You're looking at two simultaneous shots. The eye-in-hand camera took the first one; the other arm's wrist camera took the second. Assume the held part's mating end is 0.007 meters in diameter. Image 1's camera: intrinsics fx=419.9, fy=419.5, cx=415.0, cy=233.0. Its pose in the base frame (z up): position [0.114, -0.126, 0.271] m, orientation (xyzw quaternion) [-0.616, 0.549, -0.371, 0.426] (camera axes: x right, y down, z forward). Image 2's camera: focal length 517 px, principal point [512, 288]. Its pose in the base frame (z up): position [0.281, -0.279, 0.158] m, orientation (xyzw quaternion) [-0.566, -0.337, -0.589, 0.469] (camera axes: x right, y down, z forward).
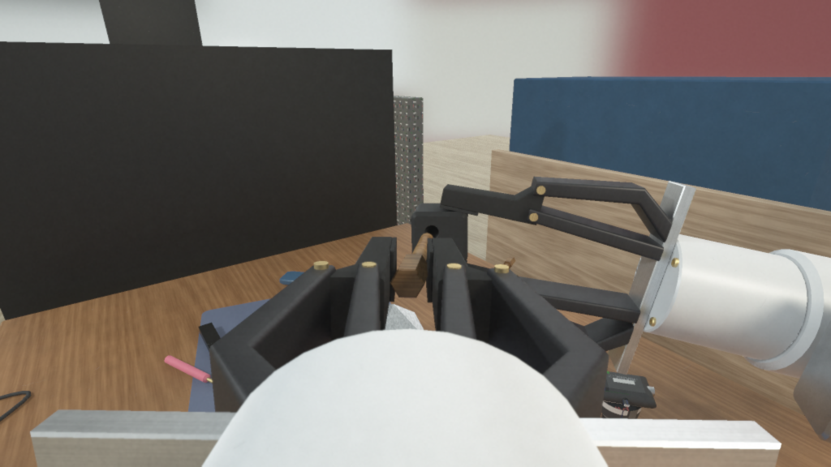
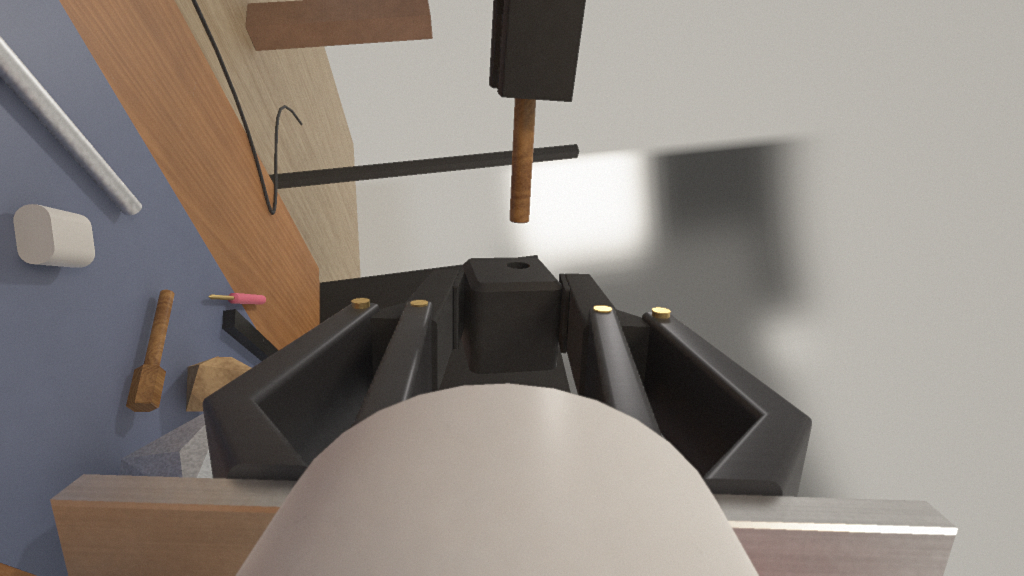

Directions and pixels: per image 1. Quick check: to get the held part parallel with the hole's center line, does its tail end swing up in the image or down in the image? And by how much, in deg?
0 deg
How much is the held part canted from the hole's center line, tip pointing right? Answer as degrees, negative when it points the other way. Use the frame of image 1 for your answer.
+1
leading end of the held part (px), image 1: [426, 239]
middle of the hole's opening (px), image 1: [431, 232]
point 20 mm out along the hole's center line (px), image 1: [428, 241]
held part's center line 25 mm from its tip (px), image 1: [421, 252]
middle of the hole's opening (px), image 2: [518, 265]
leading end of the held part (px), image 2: [519, 221]
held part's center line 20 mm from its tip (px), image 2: [522, 162]
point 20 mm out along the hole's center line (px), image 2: [521, 209]
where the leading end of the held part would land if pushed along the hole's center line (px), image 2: [517, 264]
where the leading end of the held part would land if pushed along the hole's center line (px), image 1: [429, 232]
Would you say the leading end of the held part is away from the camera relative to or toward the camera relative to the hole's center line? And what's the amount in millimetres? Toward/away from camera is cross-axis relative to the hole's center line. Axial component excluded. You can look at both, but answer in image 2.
1.2 mm away
